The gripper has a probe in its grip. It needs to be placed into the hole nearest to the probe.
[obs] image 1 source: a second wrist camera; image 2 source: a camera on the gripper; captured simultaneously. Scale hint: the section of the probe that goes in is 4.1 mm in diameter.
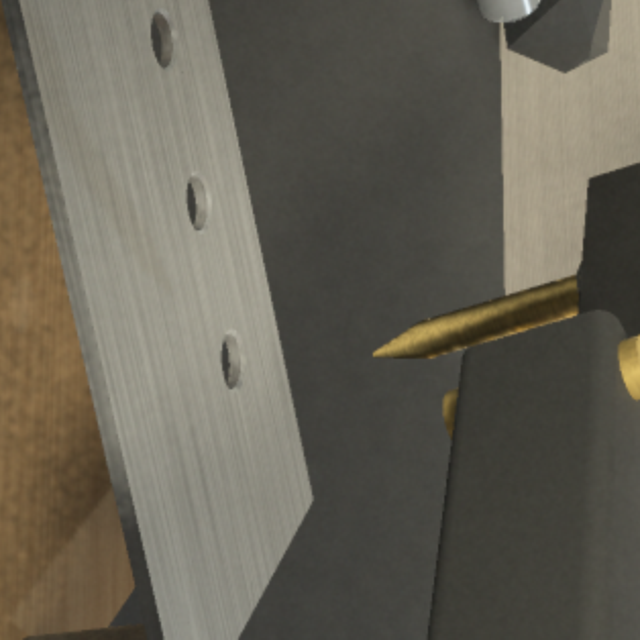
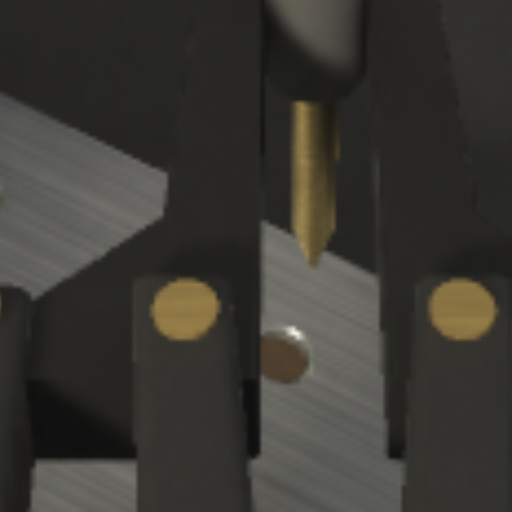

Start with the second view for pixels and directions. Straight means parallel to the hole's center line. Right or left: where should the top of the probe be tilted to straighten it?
right

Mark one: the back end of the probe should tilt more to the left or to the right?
right

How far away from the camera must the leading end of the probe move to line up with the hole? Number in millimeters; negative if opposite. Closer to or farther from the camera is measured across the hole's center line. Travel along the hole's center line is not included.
2

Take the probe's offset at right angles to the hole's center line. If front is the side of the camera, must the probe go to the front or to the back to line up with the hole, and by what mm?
To the back, 2 mm.
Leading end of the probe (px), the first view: (374, 355)
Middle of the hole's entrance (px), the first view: (233, 360)
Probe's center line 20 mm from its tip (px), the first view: (544, 304)
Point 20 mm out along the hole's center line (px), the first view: (409, 337)
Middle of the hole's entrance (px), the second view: (281, 353)
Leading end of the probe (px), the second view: (313, 266)
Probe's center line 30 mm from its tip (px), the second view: (315, 38)
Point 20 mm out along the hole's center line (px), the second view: (322, 224)
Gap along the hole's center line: 16 mm
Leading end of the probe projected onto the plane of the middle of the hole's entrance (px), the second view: (280, 371)
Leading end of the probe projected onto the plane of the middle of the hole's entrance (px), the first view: (228, 373)

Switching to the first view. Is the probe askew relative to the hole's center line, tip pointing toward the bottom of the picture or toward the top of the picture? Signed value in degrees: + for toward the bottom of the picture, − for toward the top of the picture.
8

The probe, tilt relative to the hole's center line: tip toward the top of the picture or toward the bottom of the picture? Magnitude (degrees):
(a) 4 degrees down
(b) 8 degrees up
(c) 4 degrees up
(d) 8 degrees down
d
